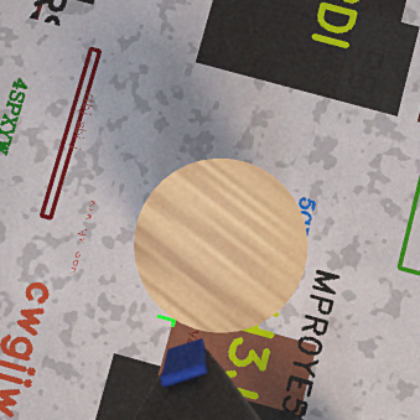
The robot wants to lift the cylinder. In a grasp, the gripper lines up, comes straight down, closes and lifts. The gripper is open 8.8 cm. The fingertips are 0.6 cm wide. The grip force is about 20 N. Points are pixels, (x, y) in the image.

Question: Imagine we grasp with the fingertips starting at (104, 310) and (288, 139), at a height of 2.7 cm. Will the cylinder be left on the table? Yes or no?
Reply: No
